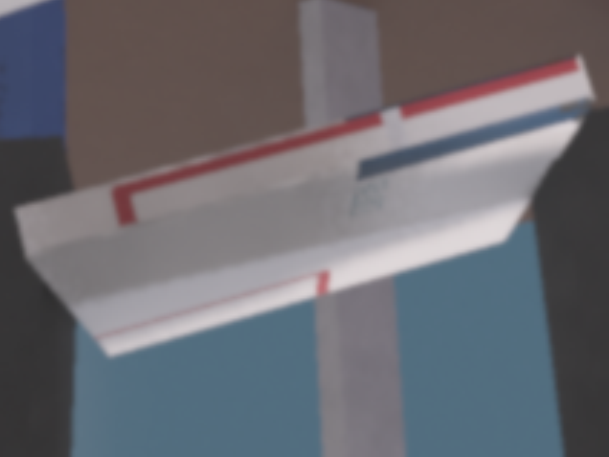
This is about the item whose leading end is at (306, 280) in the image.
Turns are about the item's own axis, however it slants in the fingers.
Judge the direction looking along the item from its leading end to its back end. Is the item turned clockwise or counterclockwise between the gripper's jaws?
Clockwise

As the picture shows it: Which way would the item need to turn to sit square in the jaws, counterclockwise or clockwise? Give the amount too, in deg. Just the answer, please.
Clockwise, 13°

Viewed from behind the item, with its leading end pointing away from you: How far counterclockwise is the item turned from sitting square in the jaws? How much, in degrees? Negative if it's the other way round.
13
